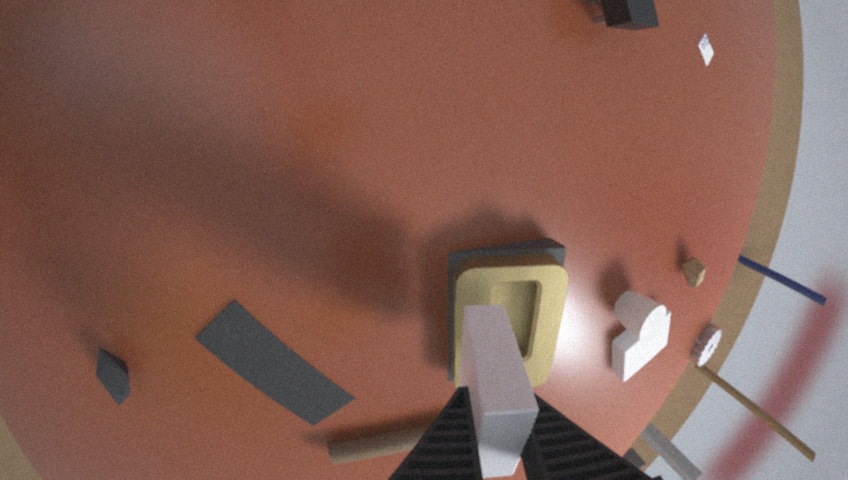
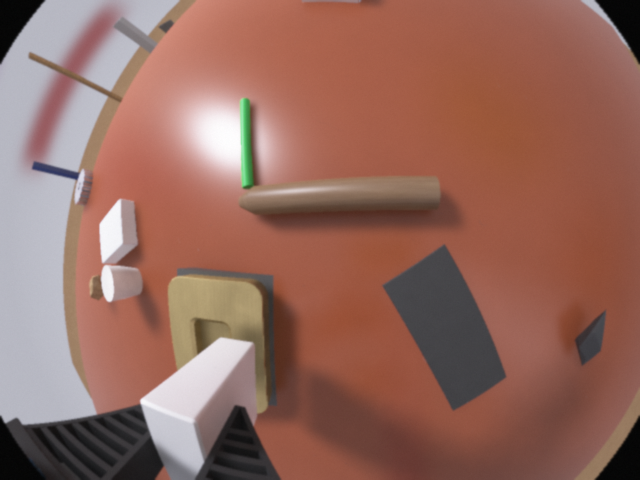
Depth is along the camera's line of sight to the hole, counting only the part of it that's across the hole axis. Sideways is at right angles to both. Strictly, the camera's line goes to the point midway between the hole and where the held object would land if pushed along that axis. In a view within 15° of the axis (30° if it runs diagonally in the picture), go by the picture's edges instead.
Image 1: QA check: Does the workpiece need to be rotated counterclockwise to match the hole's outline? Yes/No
Yes

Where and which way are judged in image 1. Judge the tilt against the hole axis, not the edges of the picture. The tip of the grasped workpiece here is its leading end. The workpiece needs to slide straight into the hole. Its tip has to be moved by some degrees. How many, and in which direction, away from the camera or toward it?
2.2 degrees, away from the camera.

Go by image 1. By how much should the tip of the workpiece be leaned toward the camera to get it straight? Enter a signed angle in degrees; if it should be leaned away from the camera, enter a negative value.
-2.2°

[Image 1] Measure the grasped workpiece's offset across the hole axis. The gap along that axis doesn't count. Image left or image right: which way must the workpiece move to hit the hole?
Image right

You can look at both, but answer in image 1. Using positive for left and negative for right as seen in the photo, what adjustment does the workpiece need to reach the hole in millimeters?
-17 mm
